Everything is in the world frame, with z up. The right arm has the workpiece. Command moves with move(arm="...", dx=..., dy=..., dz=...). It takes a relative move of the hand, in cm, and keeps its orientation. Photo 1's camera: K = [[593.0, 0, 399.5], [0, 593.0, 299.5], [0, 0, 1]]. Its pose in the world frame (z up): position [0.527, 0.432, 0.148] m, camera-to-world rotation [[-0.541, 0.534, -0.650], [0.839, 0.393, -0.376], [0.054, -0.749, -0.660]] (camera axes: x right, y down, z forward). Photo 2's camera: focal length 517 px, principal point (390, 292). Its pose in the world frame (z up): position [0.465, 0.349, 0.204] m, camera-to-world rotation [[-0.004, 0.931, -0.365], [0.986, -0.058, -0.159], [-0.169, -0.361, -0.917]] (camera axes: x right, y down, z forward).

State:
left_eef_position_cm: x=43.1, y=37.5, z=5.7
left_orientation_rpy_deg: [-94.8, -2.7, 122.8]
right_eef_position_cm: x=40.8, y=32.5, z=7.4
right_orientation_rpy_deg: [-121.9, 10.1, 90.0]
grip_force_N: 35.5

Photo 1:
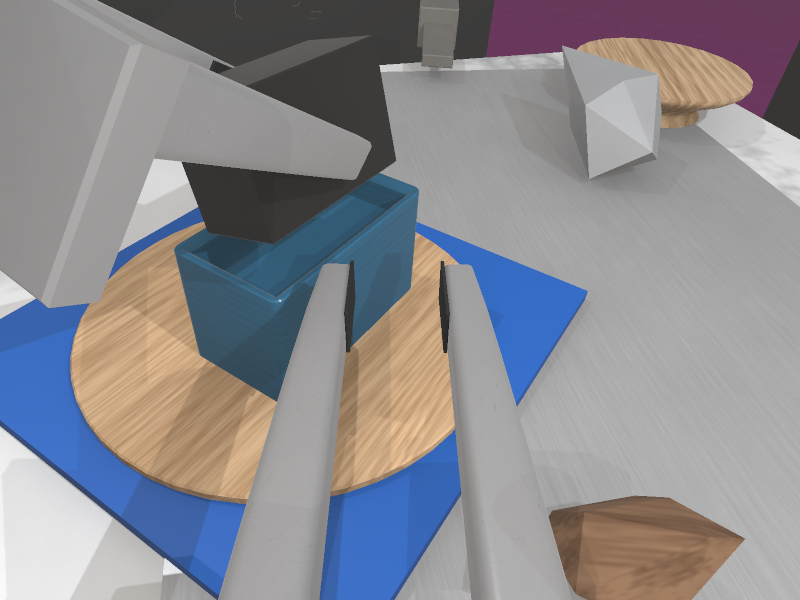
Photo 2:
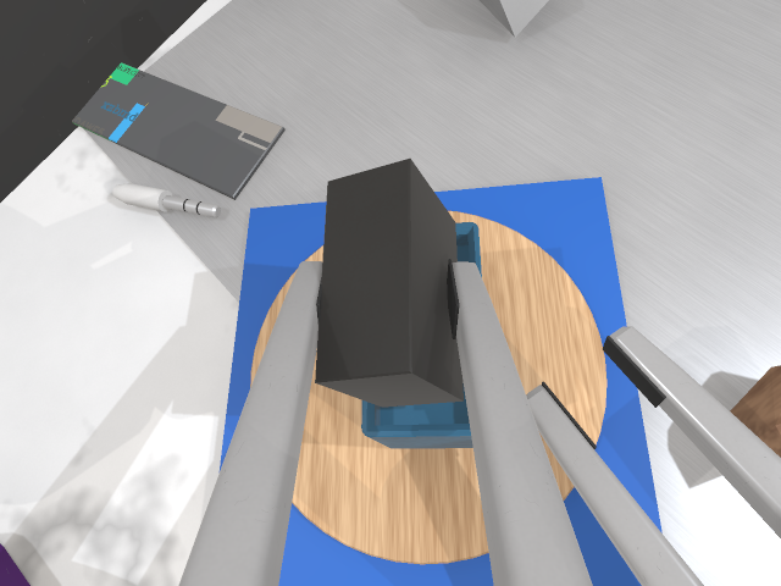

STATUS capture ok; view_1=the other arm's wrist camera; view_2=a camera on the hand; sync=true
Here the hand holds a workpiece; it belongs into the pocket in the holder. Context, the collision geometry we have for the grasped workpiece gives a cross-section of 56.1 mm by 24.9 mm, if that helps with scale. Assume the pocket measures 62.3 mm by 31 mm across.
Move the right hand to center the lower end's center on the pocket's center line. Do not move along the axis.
move(arm="right", dx=0.1, dy=0.0, dz=0.0)
